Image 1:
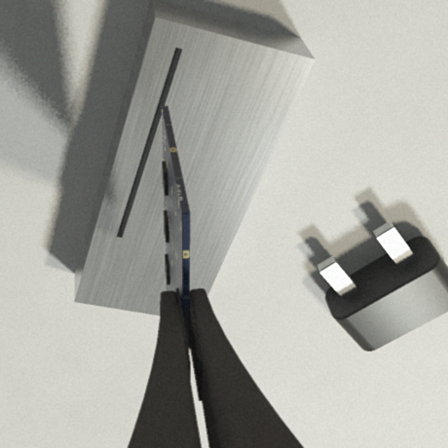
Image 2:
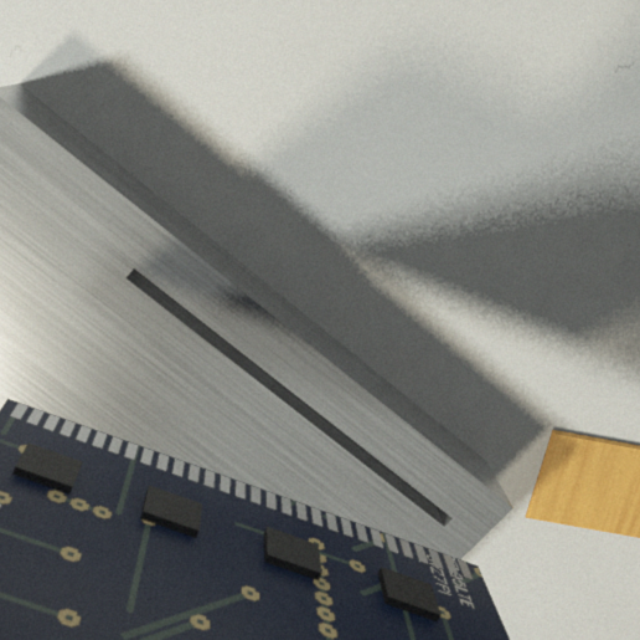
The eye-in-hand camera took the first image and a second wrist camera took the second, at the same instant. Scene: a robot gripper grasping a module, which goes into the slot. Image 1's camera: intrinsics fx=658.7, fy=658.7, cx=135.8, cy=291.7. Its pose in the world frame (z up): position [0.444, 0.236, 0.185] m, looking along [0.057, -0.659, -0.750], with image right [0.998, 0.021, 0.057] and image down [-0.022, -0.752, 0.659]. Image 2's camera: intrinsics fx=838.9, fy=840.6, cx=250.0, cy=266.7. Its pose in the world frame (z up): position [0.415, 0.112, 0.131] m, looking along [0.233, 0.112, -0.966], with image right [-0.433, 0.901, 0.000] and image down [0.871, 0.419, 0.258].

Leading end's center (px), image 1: (167, 213)
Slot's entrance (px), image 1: (146, 152)
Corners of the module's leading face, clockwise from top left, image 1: (161, 109), (168, 109), (171, 295), (166, 296)
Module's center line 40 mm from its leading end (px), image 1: (183, 314)
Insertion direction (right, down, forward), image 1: [-0.06, -0.66, 0.75]
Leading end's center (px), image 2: (247, 489)
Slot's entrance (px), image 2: (295, 403)
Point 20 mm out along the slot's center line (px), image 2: (303, 468)
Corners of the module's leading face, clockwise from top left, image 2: (16, 400), (470, 562), (464, 572), (12, 412)
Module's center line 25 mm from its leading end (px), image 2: (246, 624)
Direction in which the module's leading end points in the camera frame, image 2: [0.00, -0.26, 0.97]
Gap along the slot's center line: 22.6 mm
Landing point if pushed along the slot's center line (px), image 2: (247, 411)
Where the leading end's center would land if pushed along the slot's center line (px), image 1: (160, 169)
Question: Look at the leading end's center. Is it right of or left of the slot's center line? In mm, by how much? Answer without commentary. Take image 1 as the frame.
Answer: Right, 3.3 mm
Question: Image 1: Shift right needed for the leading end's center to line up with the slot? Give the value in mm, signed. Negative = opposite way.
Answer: -3.3
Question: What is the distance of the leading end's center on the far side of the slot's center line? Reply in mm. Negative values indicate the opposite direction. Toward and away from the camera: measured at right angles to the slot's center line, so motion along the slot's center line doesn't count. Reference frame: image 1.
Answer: 6.5
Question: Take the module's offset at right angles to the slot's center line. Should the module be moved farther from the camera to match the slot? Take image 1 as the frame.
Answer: No
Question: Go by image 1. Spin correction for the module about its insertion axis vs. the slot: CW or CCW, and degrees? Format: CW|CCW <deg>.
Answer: CW 18.3
